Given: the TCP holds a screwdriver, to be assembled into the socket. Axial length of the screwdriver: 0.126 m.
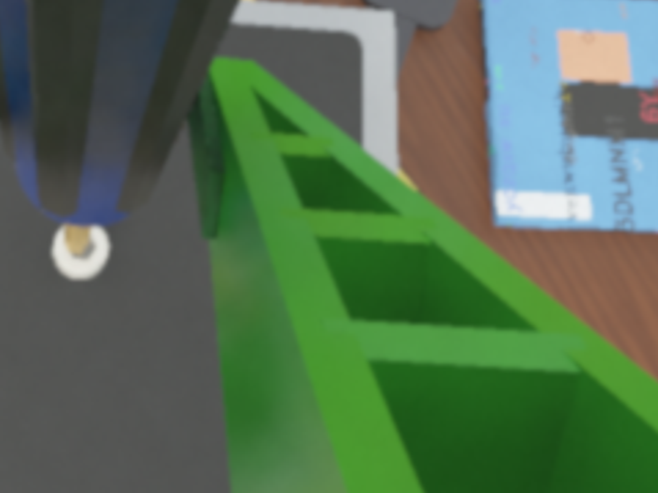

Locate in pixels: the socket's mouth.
(81, 246)
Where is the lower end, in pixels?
(75, 243)
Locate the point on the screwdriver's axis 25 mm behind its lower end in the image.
(80, 212)
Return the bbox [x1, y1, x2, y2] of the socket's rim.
[66, 232, 96, 260]
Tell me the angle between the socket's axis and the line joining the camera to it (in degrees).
11
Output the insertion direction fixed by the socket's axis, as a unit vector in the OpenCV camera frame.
[-0.07, 0.32, 0.95]
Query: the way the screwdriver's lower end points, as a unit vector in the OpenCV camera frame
[-0.05, 0.28, 0.96]
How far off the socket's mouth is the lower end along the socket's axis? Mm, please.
Can't tell exactly from nearly end-on: roughly 0 to 6 mm. A side view would help.
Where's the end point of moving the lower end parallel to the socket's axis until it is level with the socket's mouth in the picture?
(75, 245)
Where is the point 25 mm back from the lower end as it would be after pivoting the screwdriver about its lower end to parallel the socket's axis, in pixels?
(84, 204)
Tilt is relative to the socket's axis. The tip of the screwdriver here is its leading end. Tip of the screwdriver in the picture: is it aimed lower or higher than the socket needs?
higher
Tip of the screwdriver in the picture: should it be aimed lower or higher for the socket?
lower
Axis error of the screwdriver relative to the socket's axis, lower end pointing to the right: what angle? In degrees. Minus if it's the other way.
+1
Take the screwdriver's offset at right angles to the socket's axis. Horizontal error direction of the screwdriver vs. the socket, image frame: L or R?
L
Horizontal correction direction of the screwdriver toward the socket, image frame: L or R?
R
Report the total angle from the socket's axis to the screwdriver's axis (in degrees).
3
